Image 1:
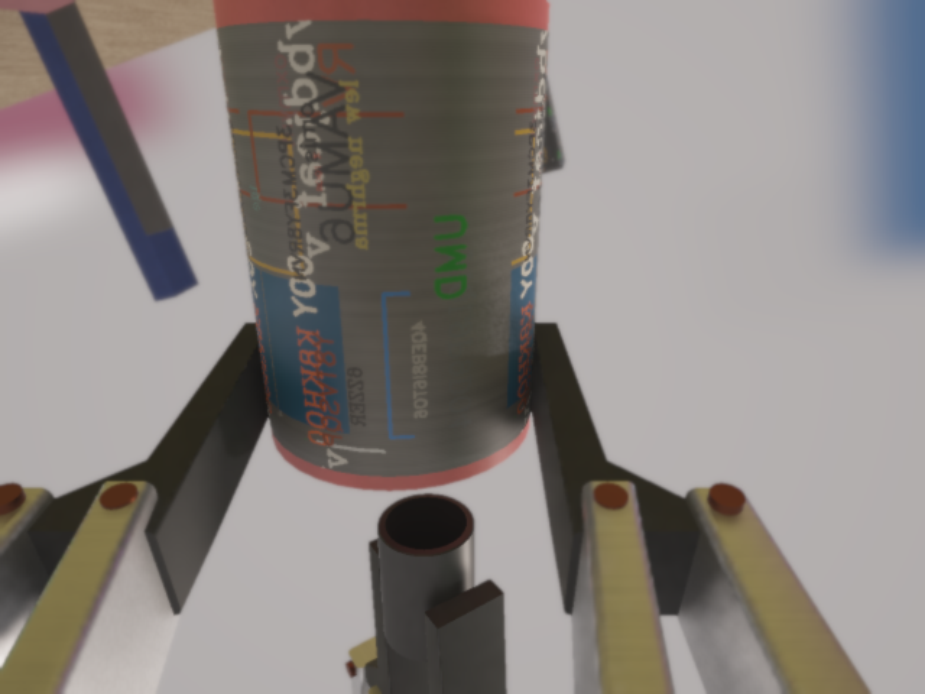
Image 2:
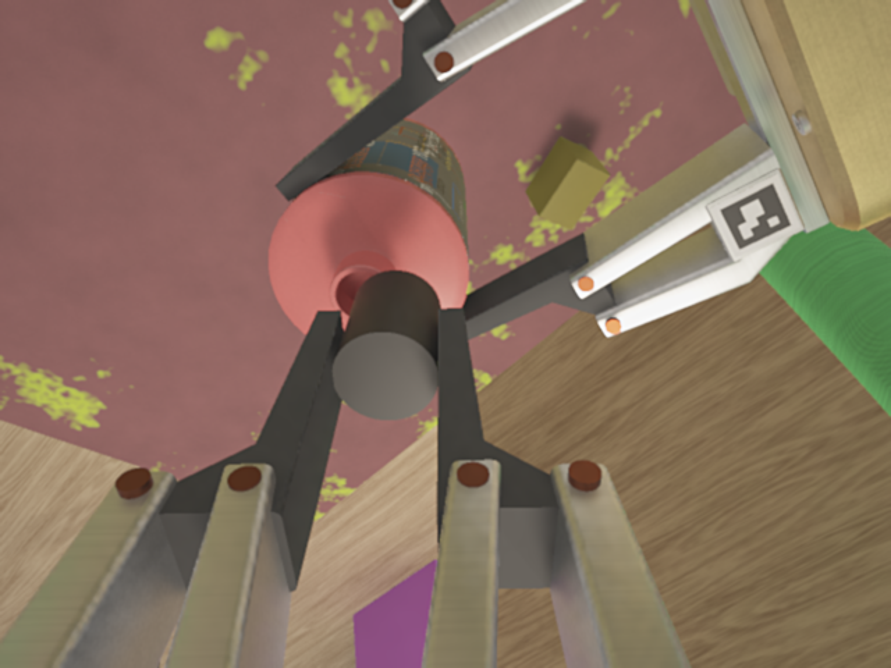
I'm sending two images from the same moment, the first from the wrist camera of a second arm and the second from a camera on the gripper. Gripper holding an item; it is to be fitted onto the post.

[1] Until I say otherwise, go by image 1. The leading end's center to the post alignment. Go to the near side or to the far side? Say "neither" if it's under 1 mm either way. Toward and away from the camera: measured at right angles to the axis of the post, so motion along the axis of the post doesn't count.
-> far side
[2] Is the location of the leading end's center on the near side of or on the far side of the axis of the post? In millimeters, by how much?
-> 8.6 mm to the near side
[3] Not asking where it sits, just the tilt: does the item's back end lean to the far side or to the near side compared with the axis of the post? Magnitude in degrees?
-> 0°
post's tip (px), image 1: (405, 467)
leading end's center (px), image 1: (426, 521)
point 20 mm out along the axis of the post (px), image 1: (408, 540)
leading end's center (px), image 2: (397, 309)
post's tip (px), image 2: (362, 296)
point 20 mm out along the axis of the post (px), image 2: (350, 336)
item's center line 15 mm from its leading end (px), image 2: (391, 341)
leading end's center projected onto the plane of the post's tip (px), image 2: (400, 294)
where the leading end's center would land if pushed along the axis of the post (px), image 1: (425, 489)
